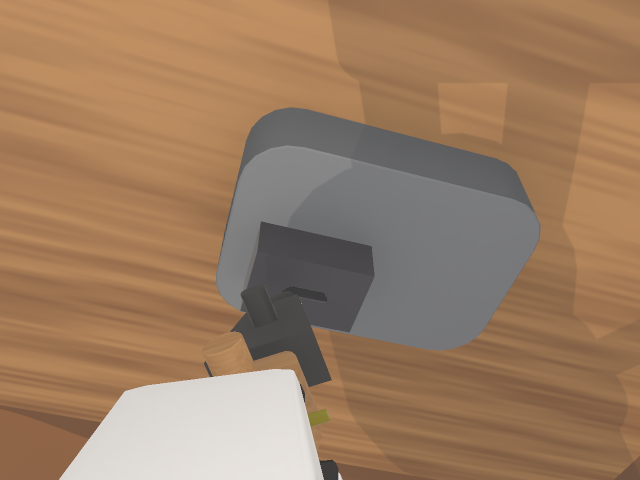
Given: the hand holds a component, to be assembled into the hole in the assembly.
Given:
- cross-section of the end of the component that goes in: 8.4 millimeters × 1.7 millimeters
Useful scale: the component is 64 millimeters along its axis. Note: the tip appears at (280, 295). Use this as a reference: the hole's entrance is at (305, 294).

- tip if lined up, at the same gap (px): (305, 301)

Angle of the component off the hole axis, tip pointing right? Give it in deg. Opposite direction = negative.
+1
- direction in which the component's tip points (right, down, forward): [-0.01, -0.31, 0.95]

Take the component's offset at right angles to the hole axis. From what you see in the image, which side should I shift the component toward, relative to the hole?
The right

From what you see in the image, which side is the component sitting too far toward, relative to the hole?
The left

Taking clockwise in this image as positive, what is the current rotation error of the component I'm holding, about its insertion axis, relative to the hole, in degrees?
-35°
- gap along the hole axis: 2.0 mm

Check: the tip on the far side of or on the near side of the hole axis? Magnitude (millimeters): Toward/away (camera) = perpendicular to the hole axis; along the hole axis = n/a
1.3 mm to the near side

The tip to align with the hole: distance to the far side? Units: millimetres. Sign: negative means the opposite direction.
+1.3

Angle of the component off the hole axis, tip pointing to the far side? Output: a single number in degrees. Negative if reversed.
+20

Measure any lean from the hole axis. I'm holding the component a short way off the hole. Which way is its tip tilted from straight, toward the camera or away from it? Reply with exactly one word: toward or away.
away
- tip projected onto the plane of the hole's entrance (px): (281, 287)
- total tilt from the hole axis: 20 degrees
